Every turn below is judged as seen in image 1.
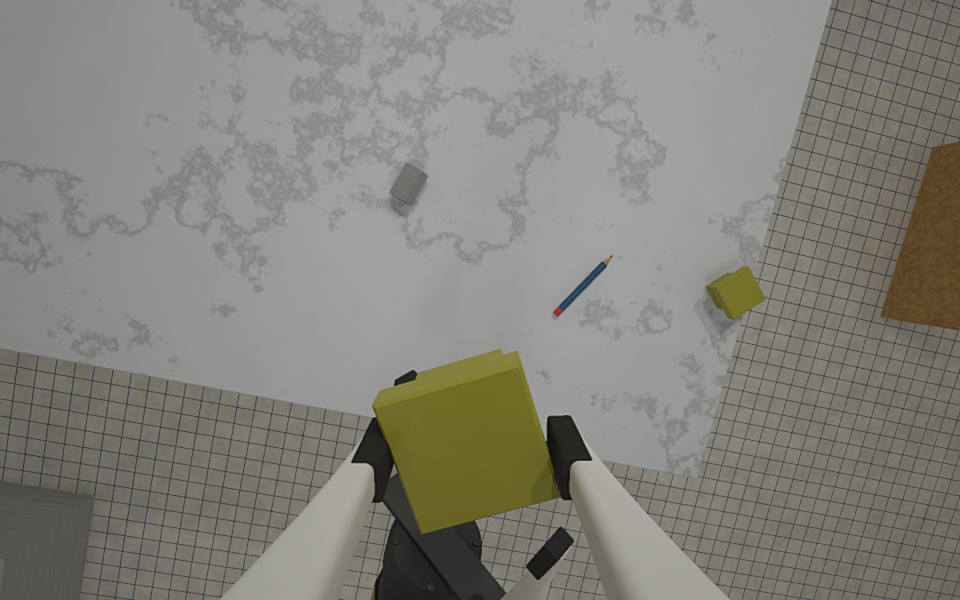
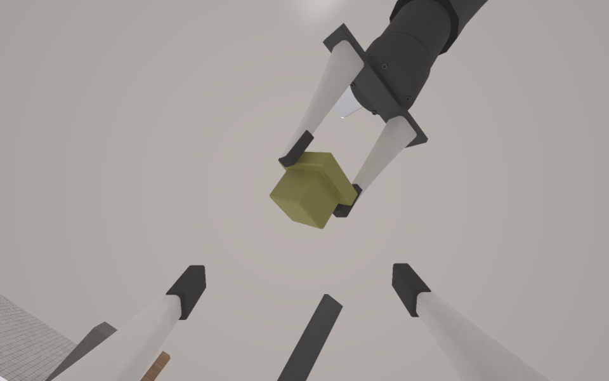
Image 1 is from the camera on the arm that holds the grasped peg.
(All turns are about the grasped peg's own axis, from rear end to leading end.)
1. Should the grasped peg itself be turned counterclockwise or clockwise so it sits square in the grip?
clockwise
